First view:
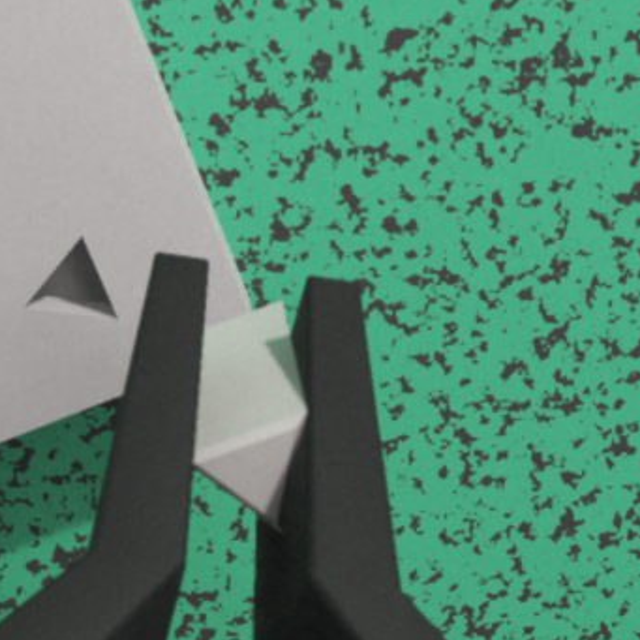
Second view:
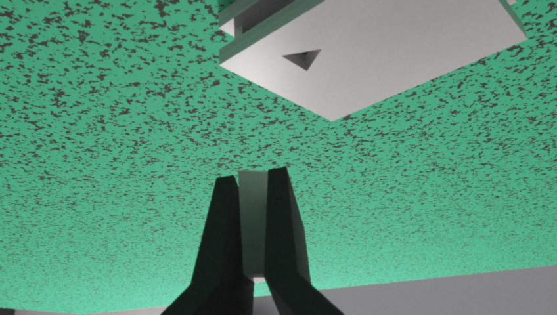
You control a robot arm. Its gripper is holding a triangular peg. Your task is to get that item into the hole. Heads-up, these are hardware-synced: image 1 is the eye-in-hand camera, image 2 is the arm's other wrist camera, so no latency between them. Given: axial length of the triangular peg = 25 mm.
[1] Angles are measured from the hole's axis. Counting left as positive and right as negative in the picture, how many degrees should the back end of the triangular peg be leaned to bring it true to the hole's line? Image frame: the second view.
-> 2°
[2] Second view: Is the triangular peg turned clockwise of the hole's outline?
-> Yes.
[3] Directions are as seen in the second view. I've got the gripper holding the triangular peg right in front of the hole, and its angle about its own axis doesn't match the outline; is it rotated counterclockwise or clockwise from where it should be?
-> It's rotated 31° clockwise from where it should be.
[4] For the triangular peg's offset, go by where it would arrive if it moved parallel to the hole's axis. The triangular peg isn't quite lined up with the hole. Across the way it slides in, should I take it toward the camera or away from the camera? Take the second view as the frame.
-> toward
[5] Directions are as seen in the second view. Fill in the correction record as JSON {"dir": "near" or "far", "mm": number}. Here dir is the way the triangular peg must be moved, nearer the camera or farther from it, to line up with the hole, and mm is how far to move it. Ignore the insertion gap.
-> {"dir": "near", "mm": 8.0}
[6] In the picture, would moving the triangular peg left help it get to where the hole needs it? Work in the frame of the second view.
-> No
